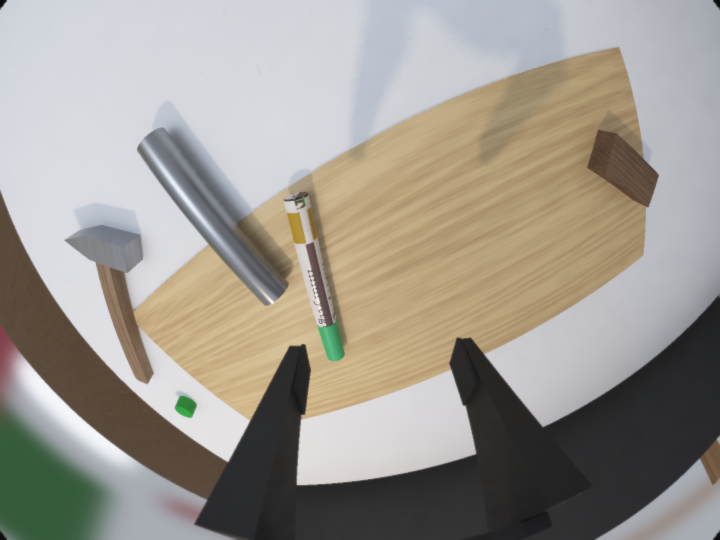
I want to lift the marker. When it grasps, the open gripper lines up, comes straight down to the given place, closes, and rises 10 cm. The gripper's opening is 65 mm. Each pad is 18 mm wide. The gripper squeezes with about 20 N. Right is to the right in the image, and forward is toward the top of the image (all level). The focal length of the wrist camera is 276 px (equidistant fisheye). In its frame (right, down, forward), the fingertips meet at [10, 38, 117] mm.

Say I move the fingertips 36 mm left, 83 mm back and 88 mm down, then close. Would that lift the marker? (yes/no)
yes

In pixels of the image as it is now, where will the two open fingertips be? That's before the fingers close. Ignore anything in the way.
[291, 345] and [364, 345]

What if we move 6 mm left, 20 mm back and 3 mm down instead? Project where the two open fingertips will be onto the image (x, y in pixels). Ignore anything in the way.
[302, 379] and [431, 374]

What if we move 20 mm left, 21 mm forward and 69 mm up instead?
[197, 484] and [458, 494]
